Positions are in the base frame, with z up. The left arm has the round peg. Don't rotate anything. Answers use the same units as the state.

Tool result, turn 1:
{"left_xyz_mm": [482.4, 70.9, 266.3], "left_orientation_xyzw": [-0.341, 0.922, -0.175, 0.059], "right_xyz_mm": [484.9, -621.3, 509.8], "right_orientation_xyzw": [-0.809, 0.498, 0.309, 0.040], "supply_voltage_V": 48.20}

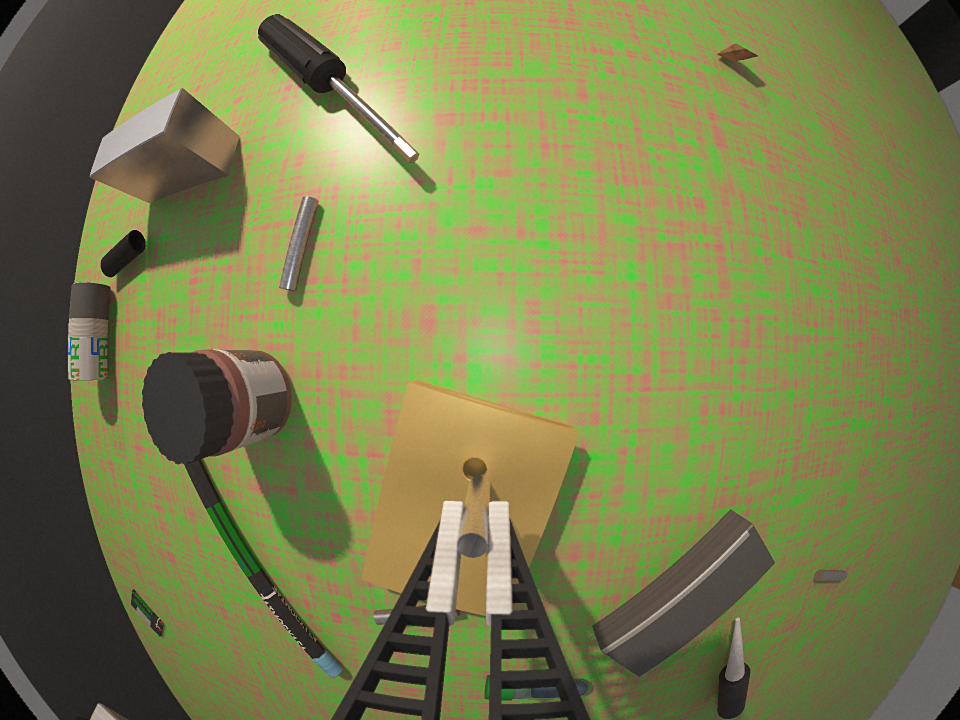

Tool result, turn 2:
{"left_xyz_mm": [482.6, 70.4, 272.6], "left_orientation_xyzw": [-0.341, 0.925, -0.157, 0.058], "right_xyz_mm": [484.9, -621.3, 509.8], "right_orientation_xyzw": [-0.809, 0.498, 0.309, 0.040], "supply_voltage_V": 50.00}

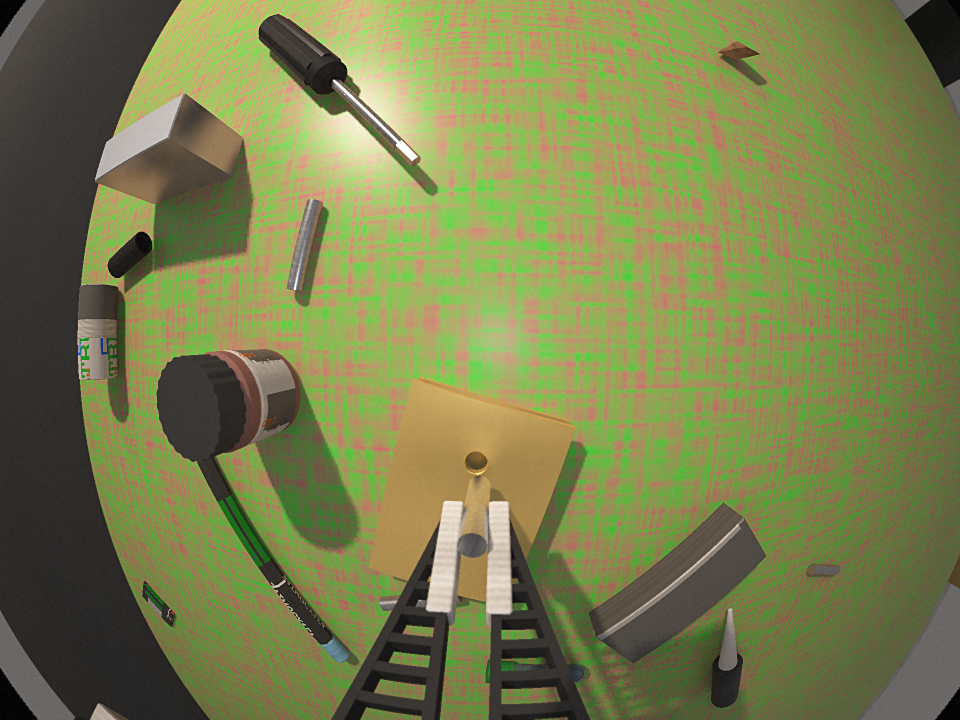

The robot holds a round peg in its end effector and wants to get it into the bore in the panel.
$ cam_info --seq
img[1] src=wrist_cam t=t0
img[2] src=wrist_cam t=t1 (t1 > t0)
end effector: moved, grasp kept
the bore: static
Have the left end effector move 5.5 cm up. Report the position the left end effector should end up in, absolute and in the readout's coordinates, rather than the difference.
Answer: [482.6, 70.4, 327.6]
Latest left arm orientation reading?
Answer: [-0.341, 0.925, -0.157, 0.058]
